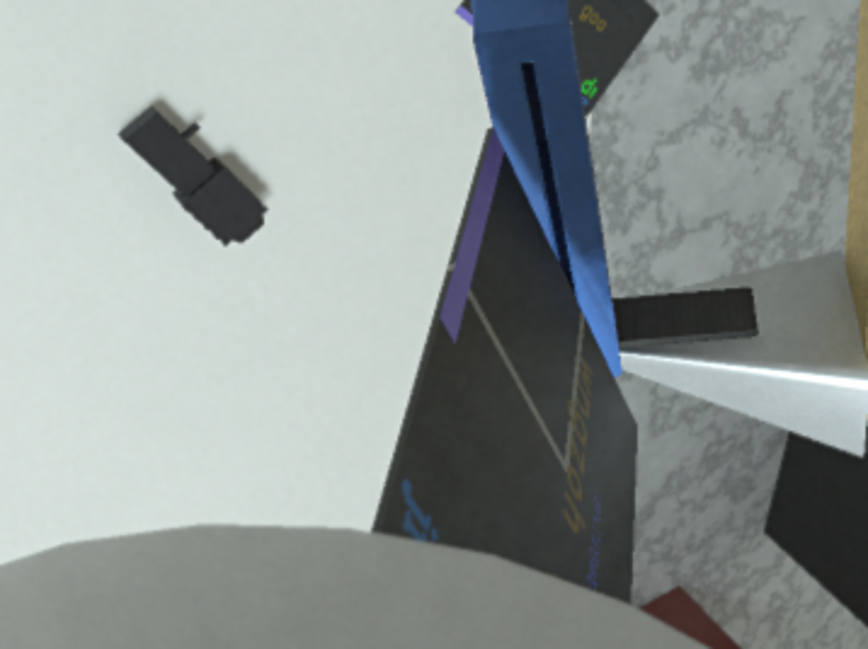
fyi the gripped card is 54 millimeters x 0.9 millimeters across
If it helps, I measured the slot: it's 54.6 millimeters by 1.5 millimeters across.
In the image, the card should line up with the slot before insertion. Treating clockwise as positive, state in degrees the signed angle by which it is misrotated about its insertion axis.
-14°
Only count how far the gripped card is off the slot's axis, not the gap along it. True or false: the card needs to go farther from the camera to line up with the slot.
False
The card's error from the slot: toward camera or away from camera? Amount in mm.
Away from camera, 5 mm.
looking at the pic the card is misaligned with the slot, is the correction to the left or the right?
to the left
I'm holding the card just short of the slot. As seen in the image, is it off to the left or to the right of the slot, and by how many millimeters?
To the right, 1 mm
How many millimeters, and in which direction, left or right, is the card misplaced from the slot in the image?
1 mm, right
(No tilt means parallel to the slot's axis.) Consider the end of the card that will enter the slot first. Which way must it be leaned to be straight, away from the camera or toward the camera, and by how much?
Toward the camera, 9°
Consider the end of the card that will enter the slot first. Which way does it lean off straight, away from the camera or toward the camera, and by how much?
Away from the camera, 9°
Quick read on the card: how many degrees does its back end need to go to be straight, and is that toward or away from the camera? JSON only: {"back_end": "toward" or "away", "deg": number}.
{"back_end": "away", "deg": 9}
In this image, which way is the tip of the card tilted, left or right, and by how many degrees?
Right, 7 degrees
